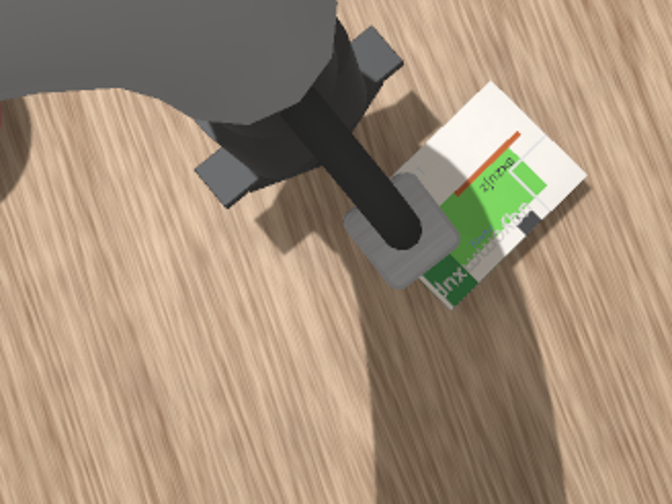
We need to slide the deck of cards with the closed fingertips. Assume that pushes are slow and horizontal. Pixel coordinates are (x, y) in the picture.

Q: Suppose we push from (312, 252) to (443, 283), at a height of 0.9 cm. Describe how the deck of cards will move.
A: It slides, and turns counterclockwise by about 20° (seen from above).

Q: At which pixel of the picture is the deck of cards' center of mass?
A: (470, 196)

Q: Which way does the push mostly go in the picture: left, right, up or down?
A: right
